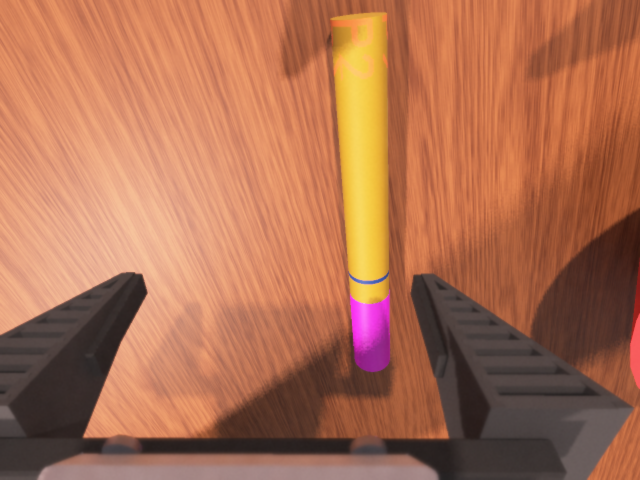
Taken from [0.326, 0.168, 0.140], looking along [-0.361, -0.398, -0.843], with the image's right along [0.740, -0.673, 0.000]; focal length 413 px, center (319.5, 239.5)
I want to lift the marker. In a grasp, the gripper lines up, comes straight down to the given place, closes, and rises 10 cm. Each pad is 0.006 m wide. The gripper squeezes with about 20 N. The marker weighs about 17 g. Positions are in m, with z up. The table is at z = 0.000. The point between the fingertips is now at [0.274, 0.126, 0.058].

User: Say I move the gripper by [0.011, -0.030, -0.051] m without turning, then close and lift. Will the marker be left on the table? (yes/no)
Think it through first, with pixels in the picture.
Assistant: Open fingertips: [278, 227] and [457, 228]
Their height above the table: 0.007 m
Way in: clear.
The fingers overlap it by 0.009 m from their tips.
Width at the pads: 0.015 m
Once gripped, the pads press on it about 5° from head-on.
Weight: about 17 g
Center of mass: [366, 229], 0.000 m horizontally from the middle of where it's gripped
The pads can hold that.
Answer: no
